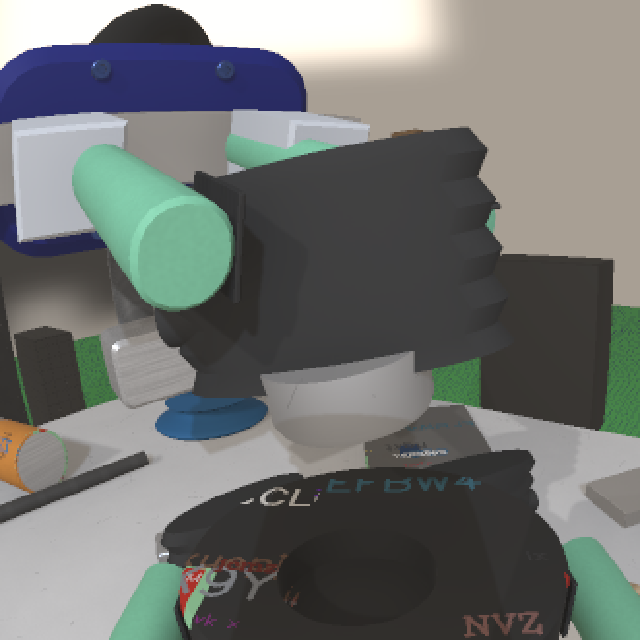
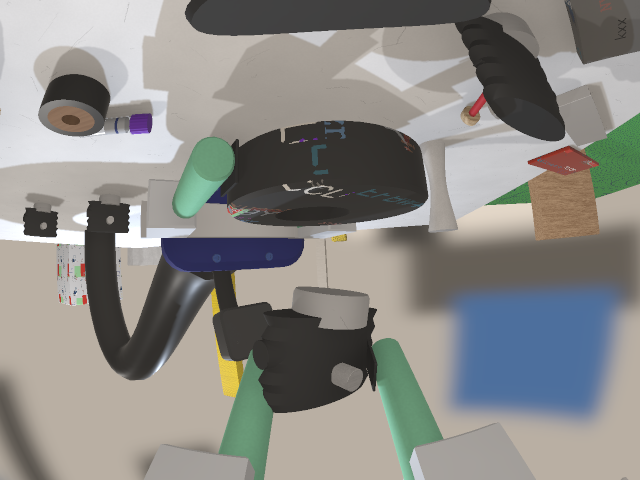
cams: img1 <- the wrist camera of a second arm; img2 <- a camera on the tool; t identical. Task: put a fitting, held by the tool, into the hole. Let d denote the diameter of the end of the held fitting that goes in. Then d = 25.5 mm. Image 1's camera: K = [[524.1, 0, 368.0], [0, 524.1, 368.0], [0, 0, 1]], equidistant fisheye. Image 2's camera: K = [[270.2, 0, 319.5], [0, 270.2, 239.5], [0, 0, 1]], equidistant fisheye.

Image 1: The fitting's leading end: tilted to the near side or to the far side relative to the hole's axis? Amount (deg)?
far side, 5°

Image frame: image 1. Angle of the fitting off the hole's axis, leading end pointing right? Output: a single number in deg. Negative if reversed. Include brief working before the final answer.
Leading end at (354, 406)
30 mm back along its center line: (310, 213)
If it were straight, that would be at (340, 208)
The difference has a component of 30.6 px left
At about 7.1 px/mm, that's 30.6 / 7.1 = 4.3 mm
Its rear end leans asin(4.3 / 30) = 8° that way, so its leading end points right
Answer: 8

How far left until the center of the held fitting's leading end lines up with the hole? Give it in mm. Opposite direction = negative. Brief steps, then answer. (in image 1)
Leading end at (354, 406), hole at (356, 571)
Gap along the axis ≈ 26.7 mm
Pushed straight in, it lands at (364, 548)
Its miss has a component of 9.3 px right
Scale that way ≈ 5.89 px/mm
Offset = 9.3 / 5.89 = 1.6 mm
Answer: 1.6

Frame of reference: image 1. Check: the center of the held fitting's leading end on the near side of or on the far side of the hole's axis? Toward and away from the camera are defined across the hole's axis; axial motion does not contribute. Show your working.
Image 1: leading end at (354, 406), hole at (356, 571)
Image 2: leading end at (332, 291), hole at (312, 214)
Let g be the gap along the axis, d the offset away from image 1's camera, and s the offset to the right in image 1
s ≈ 1.6 mm
In image 1 it looks 25.0 mm out along the axis: 0.79 g + 0.61 d - 0.01 s = 25.0
In image 2 it looks 25.5 mm out along the axis: 0.98 g - 0.15 d + 0.1 s = 25.5
Solving: g = 26.8 mm, d = 6.3 mm
Answer: far side
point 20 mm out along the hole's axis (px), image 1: (347, 464)
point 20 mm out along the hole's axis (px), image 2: (316, 271)
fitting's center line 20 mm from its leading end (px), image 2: (325, 348)
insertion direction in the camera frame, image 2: [-0.06, -0.99, 0.08]
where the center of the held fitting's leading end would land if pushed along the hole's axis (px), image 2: (326, 211)

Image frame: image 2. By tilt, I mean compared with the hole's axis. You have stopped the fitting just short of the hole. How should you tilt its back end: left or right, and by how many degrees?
Right, 10°

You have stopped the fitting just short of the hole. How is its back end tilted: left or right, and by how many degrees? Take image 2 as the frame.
Left, 10°
